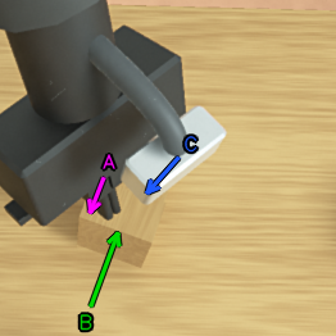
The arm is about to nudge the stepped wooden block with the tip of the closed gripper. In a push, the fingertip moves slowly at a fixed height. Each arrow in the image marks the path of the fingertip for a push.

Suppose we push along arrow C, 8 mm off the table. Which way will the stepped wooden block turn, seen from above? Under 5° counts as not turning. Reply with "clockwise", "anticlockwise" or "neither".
neither
